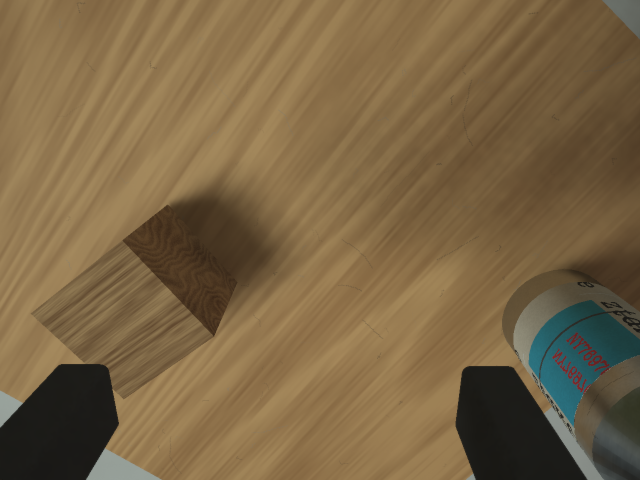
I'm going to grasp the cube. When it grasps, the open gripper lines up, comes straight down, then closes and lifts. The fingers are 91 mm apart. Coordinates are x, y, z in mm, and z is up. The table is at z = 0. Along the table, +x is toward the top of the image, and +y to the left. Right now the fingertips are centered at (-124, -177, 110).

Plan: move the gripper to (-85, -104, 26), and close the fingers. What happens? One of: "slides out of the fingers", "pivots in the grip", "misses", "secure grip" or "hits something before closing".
misses

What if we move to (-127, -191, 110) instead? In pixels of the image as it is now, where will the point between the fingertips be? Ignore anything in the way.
(341, 407)

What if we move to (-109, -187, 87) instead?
(324, 304)

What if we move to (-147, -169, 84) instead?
(271, 401)

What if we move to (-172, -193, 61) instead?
(340, 414)
